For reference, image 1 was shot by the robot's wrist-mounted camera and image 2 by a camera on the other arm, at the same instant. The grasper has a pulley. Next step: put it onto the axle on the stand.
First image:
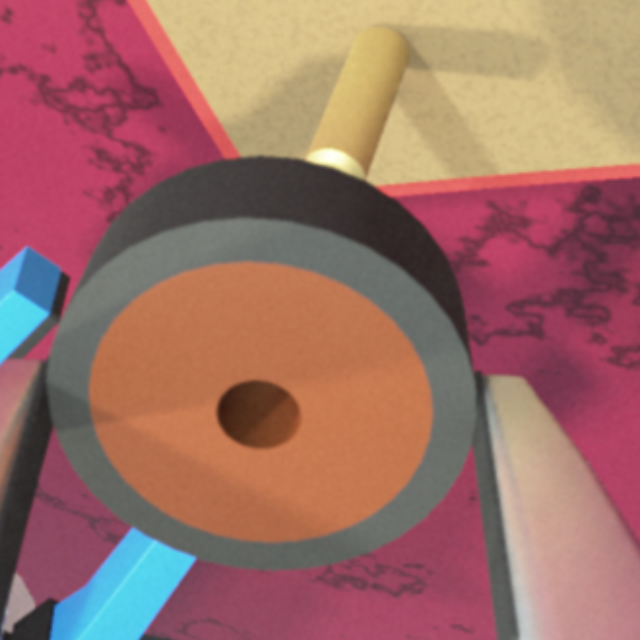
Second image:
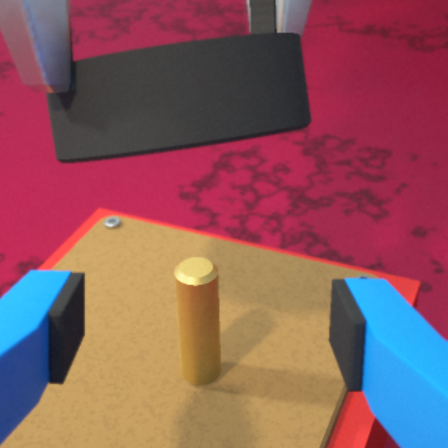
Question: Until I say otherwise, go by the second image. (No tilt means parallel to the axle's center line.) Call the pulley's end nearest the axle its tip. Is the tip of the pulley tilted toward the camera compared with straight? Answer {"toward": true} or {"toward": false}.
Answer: {"toward": true}

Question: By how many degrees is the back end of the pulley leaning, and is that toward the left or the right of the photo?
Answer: 6°, toward the left.

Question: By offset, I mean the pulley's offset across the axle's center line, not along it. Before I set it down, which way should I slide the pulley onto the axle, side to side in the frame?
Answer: Right

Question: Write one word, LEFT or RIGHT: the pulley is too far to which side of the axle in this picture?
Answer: LEFT

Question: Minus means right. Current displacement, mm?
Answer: 1 mm

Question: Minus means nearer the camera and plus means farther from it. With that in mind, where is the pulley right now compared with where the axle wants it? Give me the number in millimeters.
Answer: +1 mm
